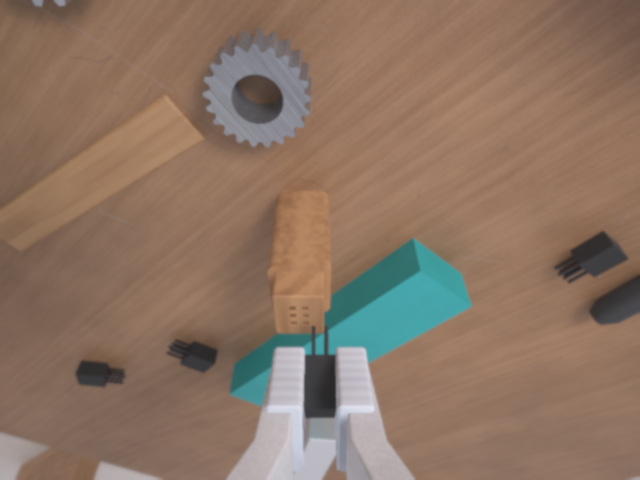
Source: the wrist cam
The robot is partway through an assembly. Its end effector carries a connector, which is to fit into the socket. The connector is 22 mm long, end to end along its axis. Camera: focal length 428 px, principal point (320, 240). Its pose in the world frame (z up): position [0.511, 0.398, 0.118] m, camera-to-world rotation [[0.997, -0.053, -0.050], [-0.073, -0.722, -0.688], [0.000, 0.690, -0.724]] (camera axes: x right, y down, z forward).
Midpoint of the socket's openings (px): (299, 316)
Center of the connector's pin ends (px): (319, 331)
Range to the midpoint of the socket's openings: 12.4 cm
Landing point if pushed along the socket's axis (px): (319, 320)
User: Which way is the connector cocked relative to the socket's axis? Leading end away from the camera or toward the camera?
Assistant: Toward
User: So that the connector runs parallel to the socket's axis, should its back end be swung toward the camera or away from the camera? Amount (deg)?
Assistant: Toward, 13°
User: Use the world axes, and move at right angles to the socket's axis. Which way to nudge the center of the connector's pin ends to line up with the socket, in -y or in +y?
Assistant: +y
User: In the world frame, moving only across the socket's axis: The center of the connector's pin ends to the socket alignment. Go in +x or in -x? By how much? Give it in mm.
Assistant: -x, 6 mm
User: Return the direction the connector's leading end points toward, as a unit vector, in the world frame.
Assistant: [0.01, 0.22, -0.98]
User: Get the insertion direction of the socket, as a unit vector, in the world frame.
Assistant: [0.00, 0.00, -1.00]
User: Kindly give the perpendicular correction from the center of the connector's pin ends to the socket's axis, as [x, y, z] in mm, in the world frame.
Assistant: [-5.8, 2.5, 0.0]
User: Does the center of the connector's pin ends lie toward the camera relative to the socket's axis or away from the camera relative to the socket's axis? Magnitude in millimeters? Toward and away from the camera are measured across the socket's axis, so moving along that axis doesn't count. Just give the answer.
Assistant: Away, 2 mm
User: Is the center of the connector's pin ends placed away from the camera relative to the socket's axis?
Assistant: Yes
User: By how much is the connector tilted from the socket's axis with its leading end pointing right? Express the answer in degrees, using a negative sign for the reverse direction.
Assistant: 0
